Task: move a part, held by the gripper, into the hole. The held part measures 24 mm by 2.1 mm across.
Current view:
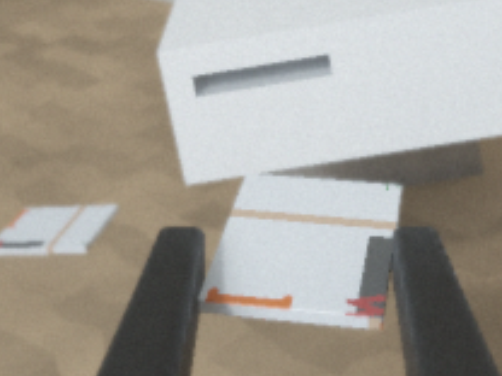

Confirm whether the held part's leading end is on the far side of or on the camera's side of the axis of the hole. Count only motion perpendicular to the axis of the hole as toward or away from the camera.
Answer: Far side

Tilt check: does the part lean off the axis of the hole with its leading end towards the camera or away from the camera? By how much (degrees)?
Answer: Towards, 6°

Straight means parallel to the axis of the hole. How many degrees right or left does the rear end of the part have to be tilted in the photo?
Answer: 9° right.

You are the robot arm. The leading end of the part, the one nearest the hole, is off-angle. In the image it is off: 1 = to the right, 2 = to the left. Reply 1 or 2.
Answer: 1

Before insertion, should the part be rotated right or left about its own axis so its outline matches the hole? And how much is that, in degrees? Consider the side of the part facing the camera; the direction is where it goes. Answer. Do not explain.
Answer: Left, 10°

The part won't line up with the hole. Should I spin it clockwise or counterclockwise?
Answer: Spin it 10° counterclockwise.
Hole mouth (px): [262, 75]
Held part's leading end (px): [323, 184]
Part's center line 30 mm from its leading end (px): [291, 305]
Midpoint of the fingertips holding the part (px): [298, 252]
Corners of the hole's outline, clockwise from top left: [191, 76], [329, 53], [332, 75], [196, 97]
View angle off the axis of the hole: 21°
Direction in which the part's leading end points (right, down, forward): [0.16, -0.34, 0.93]
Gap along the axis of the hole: 41.5 mm
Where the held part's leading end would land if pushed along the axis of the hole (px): [318, 86]
